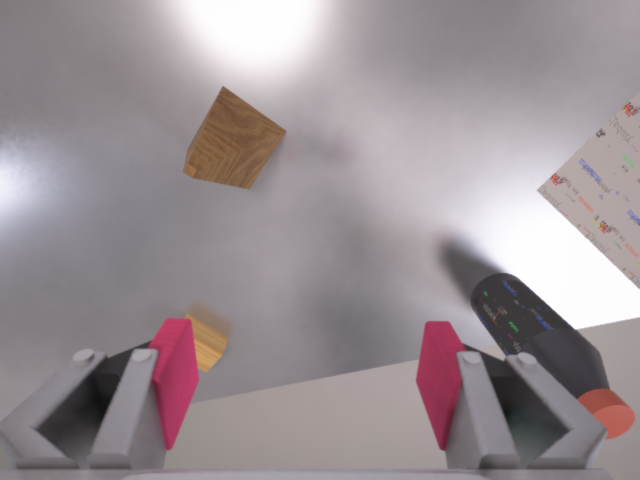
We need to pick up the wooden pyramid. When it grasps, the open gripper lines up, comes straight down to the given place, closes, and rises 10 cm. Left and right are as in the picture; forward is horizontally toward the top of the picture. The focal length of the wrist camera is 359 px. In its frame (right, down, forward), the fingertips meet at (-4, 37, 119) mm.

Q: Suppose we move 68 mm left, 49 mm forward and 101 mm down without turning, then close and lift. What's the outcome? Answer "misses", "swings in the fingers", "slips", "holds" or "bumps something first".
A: holds
